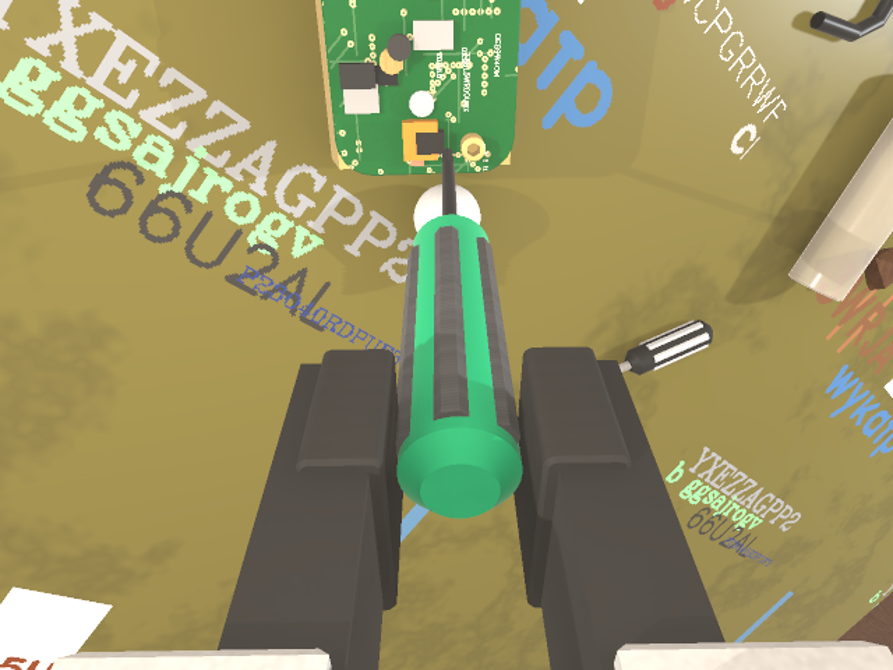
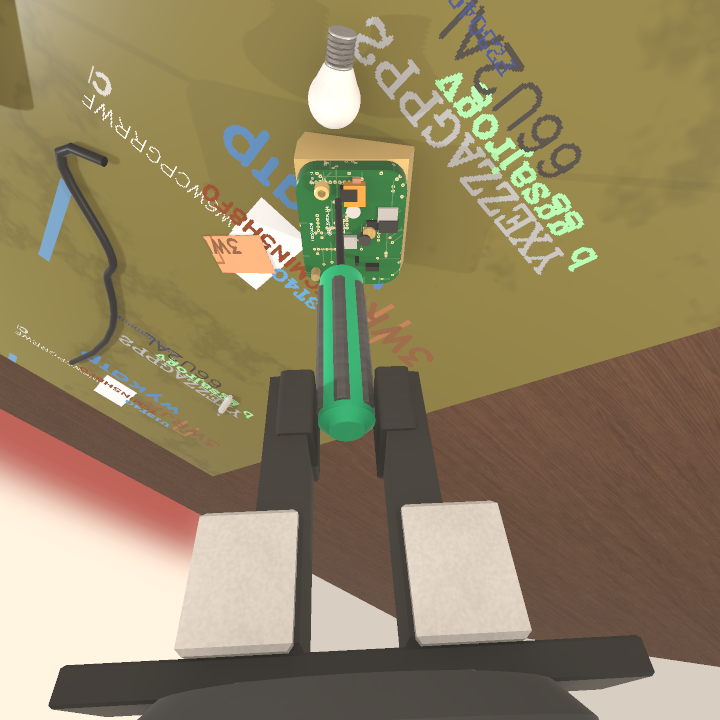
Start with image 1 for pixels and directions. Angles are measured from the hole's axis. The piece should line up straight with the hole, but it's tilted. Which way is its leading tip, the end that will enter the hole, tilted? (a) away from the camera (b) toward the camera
b
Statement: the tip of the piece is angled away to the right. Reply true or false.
true
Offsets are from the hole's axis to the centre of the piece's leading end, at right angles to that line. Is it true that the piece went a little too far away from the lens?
No
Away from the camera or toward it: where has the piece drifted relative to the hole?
Toward it
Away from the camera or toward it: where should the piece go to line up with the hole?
Away from it
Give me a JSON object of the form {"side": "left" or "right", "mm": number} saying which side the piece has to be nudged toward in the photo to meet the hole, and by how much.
{"side": "right", "mm": 7.4}
